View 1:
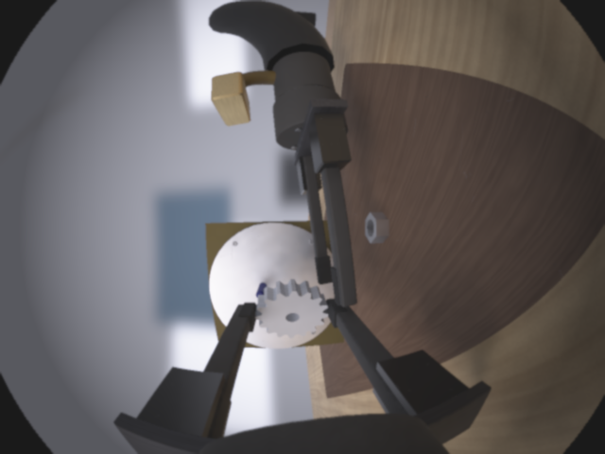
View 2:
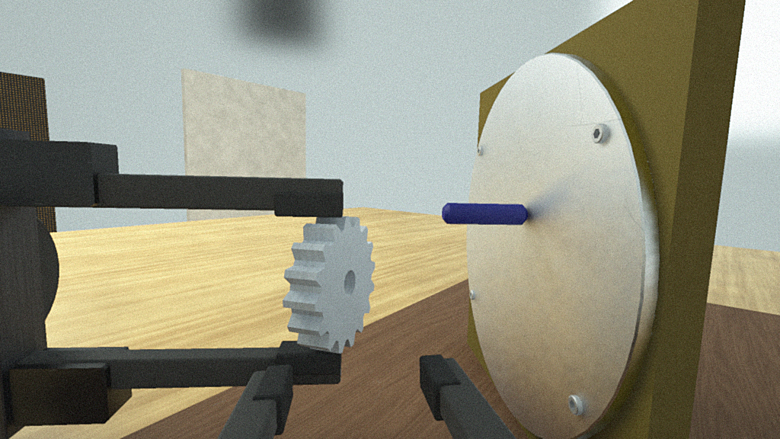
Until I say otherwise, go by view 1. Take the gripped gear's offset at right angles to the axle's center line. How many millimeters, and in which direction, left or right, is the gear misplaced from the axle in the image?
27 mm, right
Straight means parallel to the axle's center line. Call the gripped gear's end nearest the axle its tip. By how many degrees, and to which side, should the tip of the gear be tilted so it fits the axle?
5° to the right
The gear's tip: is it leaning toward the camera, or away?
toward
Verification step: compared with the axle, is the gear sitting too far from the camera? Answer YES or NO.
NO
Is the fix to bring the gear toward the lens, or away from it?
Away from the lens, 8 mm.
